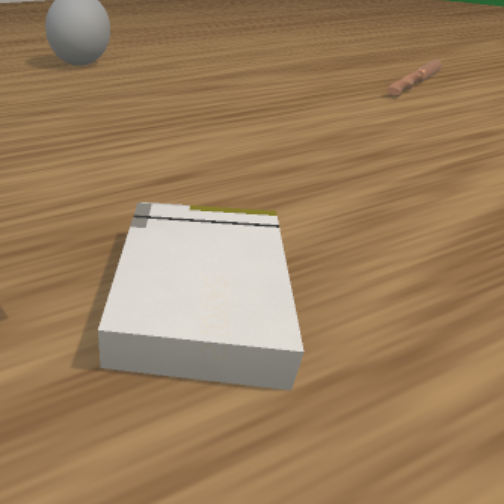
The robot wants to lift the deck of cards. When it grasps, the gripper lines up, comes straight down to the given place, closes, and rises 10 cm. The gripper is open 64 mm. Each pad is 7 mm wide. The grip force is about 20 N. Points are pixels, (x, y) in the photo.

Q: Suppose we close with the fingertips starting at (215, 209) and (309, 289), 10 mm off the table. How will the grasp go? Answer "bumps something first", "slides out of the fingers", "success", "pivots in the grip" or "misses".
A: slides out of the fingers
